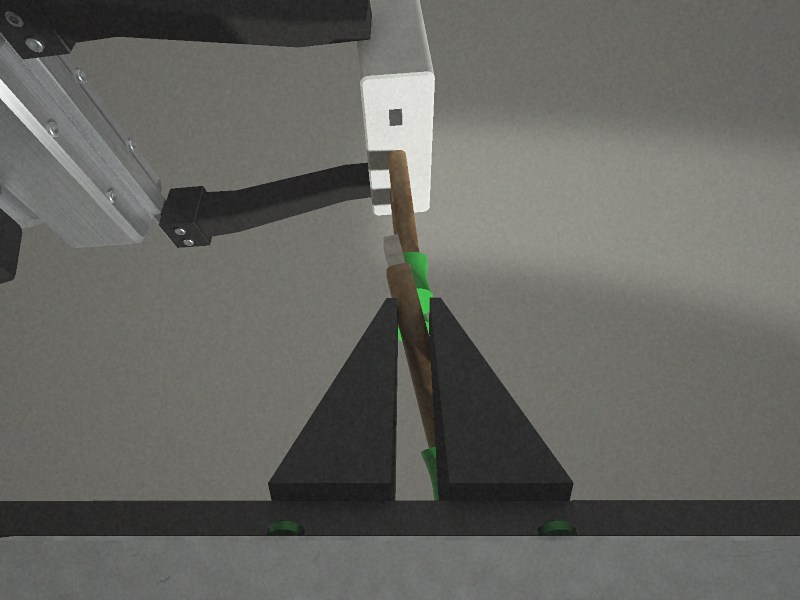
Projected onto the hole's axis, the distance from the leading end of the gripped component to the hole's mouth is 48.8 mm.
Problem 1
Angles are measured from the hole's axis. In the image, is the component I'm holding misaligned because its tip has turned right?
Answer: No
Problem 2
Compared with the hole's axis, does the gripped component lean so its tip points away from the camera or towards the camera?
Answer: towards
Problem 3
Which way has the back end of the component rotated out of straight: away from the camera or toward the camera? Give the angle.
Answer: Away from the camera, 11°
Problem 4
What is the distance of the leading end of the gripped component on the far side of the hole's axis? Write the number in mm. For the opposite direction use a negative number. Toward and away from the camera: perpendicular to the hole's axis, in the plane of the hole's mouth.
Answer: -0.9
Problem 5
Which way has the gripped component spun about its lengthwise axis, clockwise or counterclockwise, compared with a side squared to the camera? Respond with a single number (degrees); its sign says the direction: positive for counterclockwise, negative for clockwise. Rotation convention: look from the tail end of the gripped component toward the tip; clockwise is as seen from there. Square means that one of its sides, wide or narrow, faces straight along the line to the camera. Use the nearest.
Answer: -7
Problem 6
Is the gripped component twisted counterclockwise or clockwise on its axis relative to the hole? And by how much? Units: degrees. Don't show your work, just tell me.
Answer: clockwise, 1°
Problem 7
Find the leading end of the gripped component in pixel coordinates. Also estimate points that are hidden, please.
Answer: [390, 240]
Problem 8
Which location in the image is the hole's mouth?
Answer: [395, 117]
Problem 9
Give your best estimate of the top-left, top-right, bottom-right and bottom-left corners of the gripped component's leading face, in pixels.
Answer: [383, 236], [397, 233], [397, 244], [383, 247]
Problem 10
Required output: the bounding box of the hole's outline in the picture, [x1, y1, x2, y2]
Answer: [388, 108, 402, 126]
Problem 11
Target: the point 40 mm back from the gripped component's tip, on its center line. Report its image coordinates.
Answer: [428, 387]
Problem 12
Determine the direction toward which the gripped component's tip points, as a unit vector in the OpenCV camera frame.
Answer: [-0.23, -0.91, 0.35]
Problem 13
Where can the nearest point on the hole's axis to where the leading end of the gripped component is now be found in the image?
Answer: [411, 240]
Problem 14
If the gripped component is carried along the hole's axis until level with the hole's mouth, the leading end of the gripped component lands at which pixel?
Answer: [377, 117]
